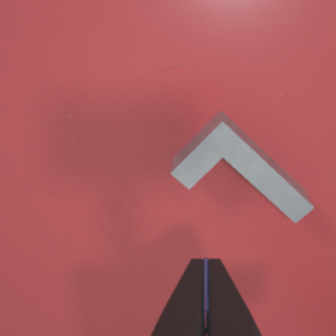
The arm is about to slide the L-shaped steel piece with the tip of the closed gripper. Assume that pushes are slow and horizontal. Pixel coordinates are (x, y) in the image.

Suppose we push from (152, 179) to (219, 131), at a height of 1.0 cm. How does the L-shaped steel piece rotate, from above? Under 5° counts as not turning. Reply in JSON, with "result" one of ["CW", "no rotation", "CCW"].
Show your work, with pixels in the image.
In the image, it goes mostly right.
The center of mass is at (241, 164).
The push's line passes above the center of mass.
Pushing right, above the center of mass, turns it clockwise.
Answer: {"result": "CW"}
